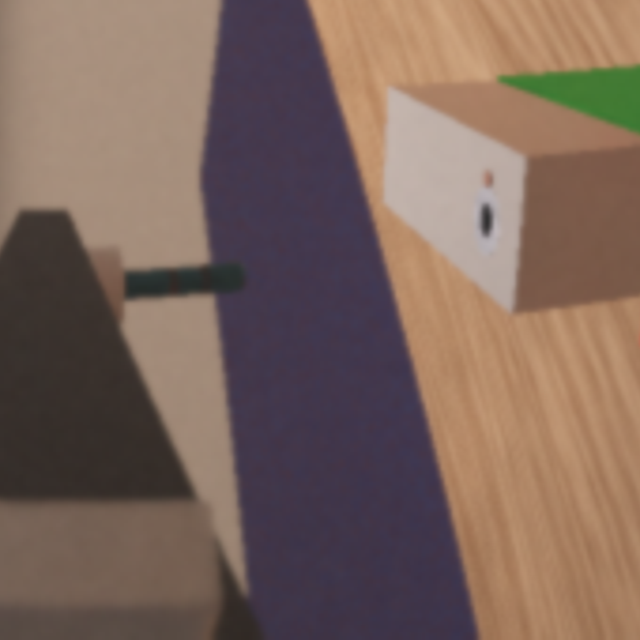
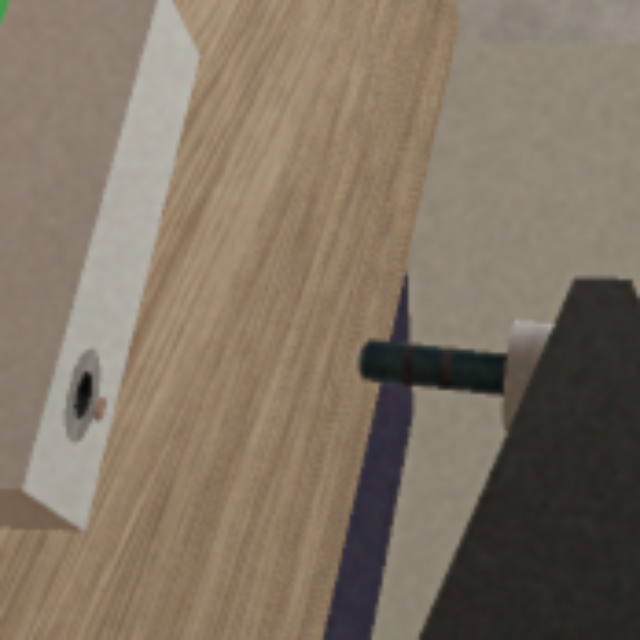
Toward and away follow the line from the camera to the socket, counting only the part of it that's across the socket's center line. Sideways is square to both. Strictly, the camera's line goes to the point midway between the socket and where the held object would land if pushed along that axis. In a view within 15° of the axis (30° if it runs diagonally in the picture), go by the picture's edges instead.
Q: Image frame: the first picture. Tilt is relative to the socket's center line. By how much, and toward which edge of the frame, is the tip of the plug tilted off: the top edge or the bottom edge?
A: 3° toward the top edge

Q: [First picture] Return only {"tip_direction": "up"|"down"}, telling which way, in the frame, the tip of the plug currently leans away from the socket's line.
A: {"tip_direction": "up"}

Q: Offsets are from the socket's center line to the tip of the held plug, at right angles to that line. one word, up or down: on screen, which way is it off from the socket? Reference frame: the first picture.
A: down

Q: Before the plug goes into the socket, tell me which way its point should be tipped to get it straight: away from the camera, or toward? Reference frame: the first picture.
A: Toward

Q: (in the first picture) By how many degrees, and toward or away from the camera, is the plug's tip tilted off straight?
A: 4 degrees, away from the camera.

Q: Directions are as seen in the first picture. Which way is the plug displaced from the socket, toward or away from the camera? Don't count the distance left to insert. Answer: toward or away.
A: away
